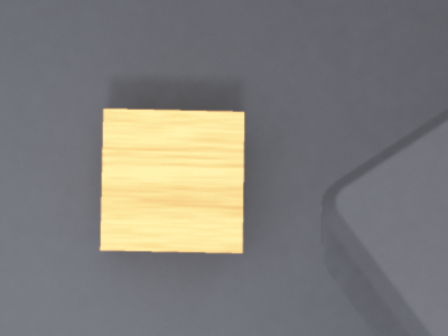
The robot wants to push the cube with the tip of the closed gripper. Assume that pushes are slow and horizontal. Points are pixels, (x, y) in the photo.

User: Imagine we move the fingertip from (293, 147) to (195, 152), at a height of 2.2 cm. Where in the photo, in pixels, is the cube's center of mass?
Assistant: (169, 184)

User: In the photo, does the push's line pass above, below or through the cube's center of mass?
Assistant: Above it

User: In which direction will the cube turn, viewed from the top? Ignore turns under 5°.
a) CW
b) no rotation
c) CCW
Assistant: c
